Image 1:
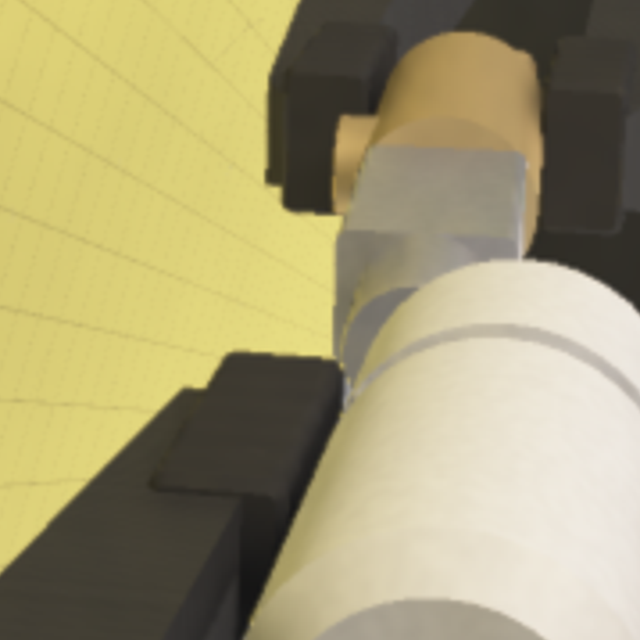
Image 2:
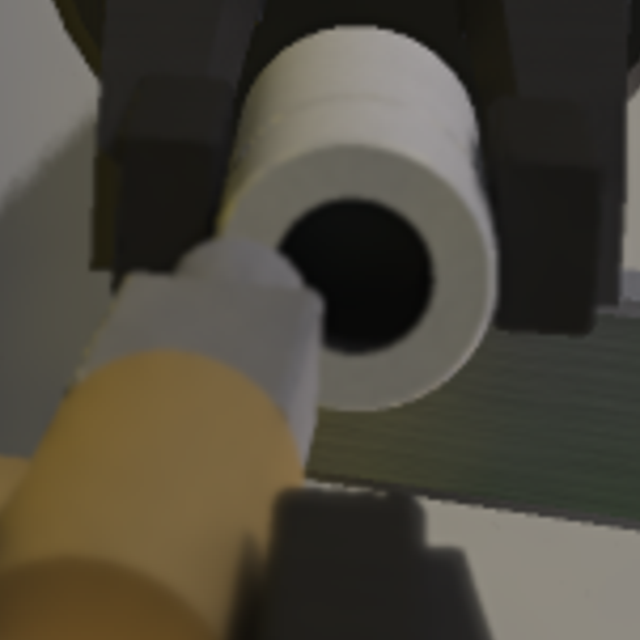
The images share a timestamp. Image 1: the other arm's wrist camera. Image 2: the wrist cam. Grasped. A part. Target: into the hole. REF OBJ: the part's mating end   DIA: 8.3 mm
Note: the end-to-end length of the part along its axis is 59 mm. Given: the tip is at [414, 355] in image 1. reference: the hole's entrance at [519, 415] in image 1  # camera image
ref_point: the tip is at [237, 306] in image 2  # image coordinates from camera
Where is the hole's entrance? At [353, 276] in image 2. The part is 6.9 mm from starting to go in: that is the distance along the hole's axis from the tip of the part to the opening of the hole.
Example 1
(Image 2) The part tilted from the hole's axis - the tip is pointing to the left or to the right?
right
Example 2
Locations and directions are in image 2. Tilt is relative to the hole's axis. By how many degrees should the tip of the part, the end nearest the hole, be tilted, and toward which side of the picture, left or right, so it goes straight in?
3.9° to the left
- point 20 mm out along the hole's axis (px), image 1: [551, 280]
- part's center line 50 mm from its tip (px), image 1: [464, 105]
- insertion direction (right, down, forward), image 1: [-0.09, 0.14, -0.99]
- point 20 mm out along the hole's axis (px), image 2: [348, 398]
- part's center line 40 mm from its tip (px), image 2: [119, 614]
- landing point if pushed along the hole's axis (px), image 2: [243, 269]
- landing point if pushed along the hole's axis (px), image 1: [395, 405]
